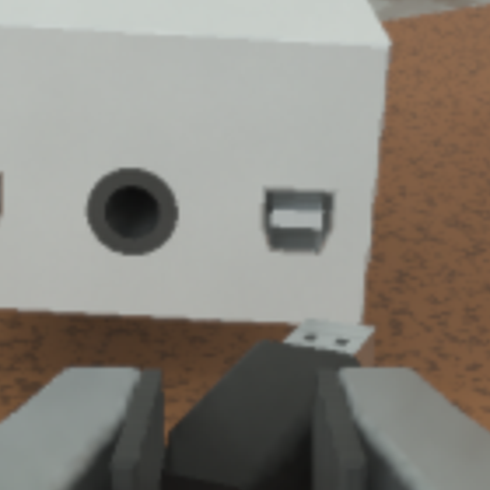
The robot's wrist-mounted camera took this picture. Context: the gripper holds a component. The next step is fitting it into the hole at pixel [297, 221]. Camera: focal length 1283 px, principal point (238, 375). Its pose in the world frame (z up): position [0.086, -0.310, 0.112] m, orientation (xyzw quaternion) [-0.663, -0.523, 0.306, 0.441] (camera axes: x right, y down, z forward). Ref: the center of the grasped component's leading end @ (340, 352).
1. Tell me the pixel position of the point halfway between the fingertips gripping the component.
(238, 471)
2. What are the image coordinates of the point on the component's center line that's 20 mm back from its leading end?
(280, 423)
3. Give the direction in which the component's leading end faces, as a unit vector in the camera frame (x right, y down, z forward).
[0.37, -0.38, 0.85]
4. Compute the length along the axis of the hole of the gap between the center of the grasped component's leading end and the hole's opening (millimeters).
22
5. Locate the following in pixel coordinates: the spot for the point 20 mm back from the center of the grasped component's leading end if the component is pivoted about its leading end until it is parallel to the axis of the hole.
(354, 434)
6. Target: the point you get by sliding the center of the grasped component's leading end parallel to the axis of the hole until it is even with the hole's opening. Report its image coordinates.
(328, 282)
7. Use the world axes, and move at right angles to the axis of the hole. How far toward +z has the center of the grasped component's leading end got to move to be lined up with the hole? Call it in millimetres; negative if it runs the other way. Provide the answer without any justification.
8
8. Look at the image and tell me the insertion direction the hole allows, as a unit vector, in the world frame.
[-0.96, 0.27, 0.00]
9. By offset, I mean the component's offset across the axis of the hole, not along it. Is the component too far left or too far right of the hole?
right
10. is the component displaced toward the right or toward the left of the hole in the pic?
toward the right
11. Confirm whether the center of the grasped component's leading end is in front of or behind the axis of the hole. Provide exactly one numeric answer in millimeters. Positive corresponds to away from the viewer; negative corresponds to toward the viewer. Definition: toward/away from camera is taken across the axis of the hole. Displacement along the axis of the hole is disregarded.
9
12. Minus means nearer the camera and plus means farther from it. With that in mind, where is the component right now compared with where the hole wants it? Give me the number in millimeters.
+9 mm
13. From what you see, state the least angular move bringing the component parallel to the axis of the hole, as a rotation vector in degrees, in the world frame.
[0, 0, 21]
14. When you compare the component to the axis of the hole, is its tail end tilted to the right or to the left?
Left
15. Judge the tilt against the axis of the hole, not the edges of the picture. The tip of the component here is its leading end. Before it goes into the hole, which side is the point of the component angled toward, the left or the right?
It's angled toward the right.
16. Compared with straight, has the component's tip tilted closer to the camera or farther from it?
Farther from the camera.
